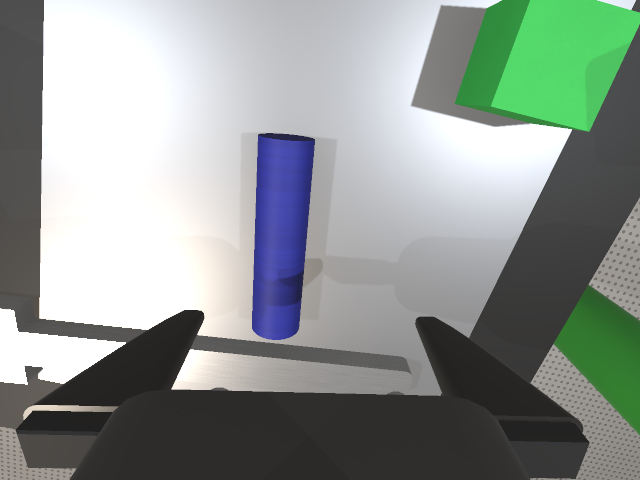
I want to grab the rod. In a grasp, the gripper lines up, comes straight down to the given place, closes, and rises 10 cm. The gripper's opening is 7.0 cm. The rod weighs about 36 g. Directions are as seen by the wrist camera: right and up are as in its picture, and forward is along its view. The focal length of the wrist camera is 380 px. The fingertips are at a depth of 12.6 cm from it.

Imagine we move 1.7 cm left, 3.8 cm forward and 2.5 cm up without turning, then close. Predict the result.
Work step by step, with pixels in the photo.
Open fingertips: [192, 239] and [355, 244]
Their height above the table: 2.1 cm
Way in: clear.
The fingers overlap it by 0.2 cm from their tips.
They meet a corner or a slope.
That's too steep for friction to hold.
Answer: It slips out of the fingers as they lift.

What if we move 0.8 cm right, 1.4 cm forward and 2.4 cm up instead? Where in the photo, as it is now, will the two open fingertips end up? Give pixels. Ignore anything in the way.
[238, 242] and [429, 248]

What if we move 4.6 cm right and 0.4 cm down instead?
[343, 327] and [553, 332]

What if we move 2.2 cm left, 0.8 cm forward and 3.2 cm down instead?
[148, 403] and [347, 408]

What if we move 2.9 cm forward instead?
[226, 301] and [397, 306]

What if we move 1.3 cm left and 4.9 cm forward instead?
[208, 294] and [360, 298]

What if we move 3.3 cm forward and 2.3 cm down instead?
[228, 354] and [395, 358]

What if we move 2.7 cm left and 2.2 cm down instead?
[123, 383] and [335, 388]
